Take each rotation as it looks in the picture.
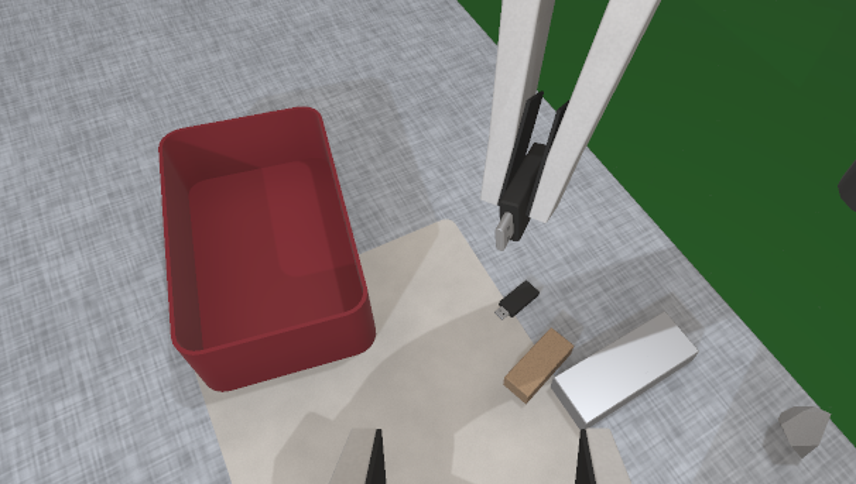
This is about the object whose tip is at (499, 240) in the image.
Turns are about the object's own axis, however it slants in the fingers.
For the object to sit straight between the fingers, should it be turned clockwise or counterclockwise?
Clockwise
